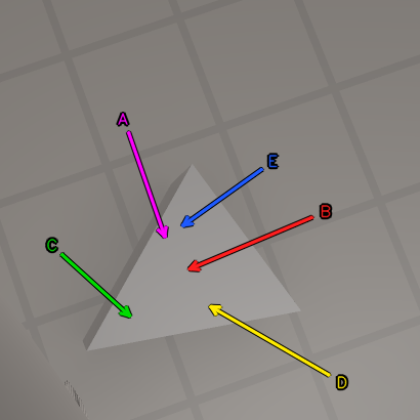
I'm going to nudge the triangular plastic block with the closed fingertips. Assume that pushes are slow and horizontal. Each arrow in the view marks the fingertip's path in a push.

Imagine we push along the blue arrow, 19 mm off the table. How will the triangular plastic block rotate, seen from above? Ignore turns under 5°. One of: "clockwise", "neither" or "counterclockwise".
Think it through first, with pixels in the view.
The push goes from (261, 169) to (183, 225).
In the view, it goes mostly left.
The center of mass is at (181, 275).
The push's line passes above the center of mass.
Pushing left, above the center of mass, turns it counterclockwise.
Answer: counterclockwise
